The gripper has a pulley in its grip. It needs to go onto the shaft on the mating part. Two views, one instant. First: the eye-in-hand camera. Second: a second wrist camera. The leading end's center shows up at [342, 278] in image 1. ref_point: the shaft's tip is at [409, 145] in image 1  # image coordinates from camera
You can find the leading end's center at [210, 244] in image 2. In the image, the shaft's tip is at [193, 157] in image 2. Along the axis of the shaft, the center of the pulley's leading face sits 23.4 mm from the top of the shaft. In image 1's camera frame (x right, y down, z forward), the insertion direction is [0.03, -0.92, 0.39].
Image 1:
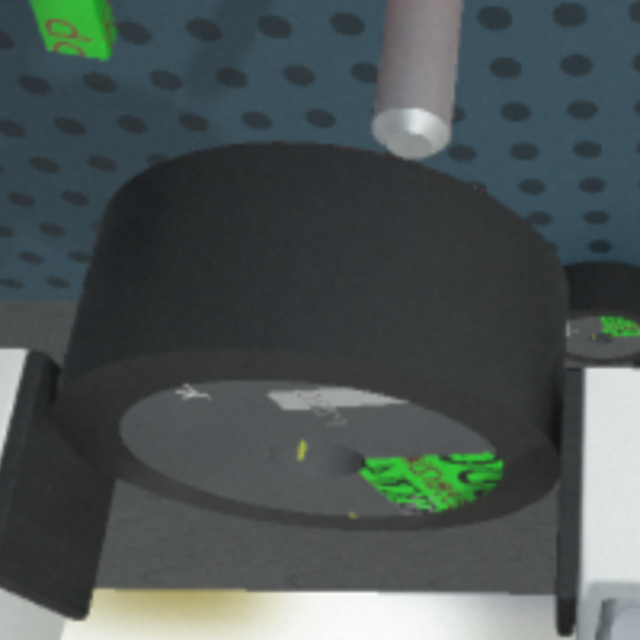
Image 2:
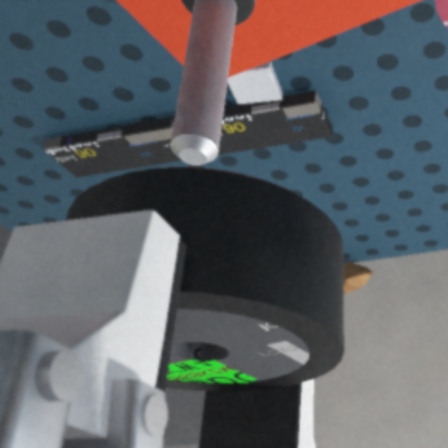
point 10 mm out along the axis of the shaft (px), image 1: [402, 215]
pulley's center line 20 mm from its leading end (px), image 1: [317, 452]
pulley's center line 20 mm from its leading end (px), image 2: [200, 348]
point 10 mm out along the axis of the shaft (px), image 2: [187, 198]
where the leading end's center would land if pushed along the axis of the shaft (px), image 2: [223, 139]
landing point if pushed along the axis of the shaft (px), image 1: [365, 100]

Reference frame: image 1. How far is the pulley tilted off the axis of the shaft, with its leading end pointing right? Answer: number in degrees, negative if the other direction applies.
+0.6

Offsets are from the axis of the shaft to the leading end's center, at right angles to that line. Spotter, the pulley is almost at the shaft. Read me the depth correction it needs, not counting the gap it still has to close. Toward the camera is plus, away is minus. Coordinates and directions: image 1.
-7.6 mm

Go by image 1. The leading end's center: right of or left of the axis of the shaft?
left

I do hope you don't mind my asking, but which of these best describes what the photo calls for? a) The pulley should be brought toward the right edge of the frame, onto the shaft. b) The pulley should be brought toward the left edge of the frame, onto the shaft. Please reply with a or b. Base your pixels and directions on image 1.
a

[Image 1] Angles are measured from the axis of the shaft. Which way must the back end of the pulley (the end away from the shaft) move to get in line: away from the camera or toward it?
Away from the camera

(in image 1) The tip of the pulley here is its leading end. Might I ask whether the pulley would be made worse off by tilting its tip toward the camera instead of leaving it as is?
No
